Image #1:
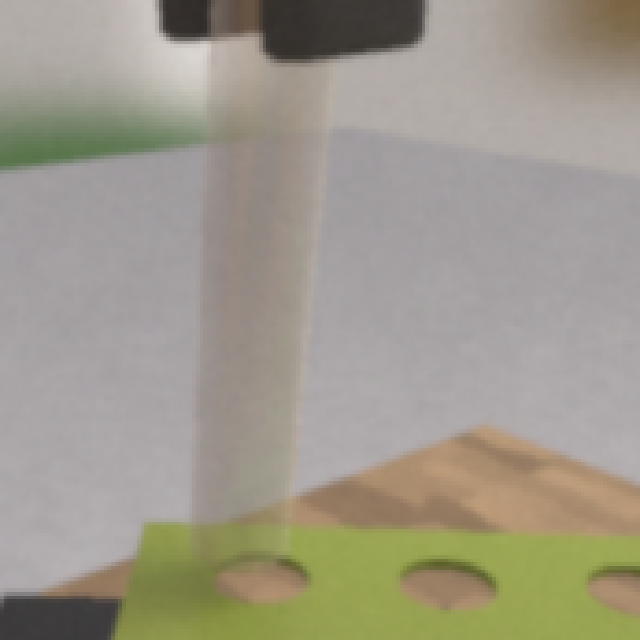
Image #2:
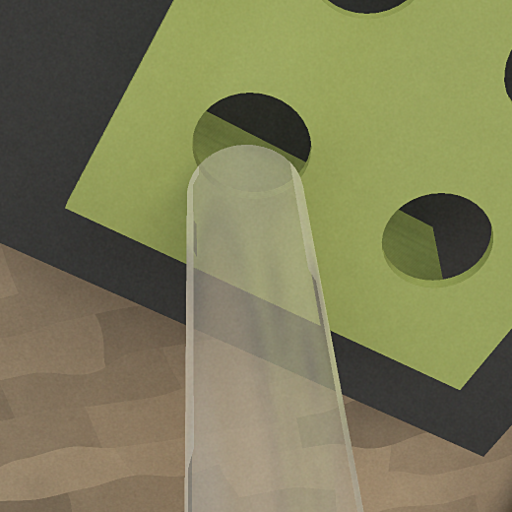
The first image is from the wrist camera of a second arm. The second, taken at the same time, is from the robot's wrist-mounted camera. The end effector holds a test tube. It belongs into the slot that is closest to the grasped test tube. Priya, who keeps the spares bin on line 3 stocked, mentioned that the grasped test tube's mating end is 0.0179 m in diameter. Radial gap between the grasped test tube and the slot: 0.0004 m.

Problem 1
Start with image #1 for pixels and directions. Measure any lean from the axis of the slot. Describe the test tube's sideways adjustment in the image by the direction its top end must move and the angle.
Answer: Left, 3°

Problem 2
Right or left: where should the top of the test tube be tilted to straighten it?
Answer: left

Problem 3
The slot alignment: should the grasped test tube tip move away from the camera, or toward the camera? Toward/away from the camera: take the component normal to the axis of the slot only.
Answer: Away

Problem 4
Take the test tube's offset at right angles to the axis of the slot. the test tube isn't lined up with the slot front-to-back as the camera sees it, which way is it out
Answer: forward, toward the camera

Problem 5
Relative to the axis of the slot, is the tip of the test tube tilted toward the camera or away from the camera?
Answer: Away

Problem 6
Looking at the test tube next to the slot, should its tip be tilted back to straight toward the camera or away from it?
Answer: Its tip should be tilted back toward the camera.

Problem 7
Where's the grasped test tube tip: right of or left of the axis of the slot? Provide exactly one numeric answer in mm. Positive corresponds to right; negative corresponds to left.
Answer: -4.3
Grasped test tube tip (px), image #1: (237, 548)
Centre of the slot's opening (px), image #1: (260, 577)
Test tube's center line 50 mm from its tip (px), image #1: (256, 290)
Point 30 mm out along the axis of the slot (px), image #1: (263, 431)
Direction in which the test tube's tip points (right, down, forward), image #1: [-0.05, 0.83, 0.55]
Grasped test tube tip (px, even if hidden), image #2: (245, 194)
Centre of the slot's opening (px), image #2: (251, 147)
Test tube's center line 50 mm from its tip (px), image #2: (264, 405)
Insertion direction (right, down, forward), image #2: [-0.03, -0.54, 0.84]
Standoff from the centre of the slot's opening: 7.0 mm
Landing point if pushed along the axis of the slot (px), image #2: (247, 172)
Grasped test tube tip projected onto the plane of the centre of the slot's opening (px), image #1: (237, 580)

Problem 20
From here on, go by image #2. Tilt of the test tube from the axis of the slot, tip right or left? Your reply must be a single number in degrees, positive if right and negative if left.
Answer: -5

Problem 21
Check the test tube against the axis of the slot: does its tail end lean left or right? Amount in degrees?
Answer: Right, 5°

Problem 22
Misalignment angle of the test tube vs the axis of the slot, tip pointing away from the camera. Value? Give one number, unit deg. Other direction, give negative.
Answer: 1

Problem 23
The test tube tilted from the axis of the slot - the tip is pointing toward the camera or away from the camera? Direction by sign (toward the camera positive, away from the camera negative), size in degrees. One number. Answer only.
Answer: -1
